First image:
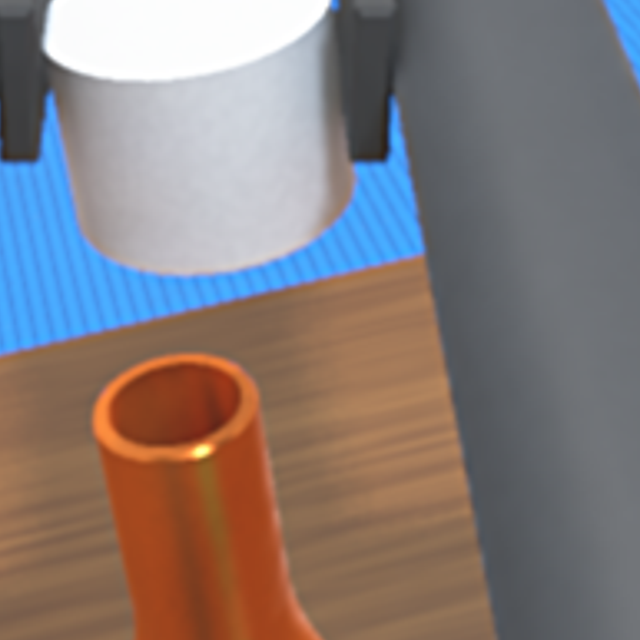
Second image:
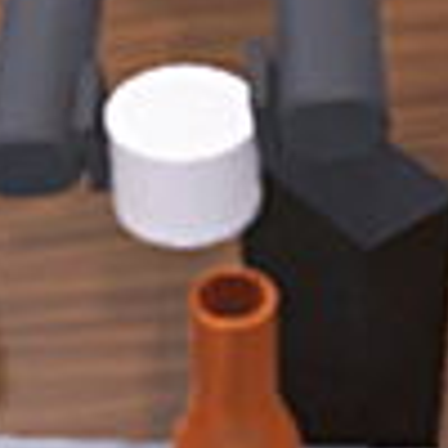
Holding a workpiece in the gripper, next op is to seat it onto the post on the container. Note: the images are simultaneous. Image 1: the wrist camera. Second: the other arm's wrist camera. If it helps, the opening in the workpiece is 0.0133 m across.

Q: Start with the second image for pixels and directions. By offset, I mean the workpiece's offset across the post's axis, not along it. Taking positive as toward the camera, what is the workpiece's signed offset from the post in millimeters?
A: -1.0 mm

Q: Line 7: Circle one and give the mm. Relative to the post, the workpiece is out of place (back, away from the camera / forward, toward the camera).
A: Back, away from the camera, 1.0 mm

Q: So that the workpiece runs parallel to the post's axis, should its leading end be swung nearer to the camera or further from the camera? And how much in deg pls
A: 0°

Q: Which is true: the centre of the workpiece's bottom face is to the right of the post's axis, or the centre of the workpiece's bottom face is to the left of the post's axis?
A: Left

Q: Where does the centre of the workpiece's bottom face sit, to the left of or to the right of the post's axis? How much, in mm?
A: Left, 5.3 mm
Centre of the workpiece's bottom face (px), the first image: (216, 198)
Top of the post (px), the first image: (174, 403)
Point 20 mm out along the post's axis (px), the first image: (126, 151)
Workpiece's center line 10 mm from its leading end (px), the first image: (193, 61)
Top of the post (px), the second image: (231, 296)
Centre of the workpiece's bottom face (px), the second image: (187, 199)
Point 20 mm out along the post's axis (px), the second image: (228, 179)
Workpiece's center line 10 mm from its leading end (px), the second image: (183, 137)
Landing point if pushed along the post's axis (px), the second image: (191, 292)
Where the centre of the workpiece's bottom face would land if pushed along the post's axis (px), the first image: (251, 400)
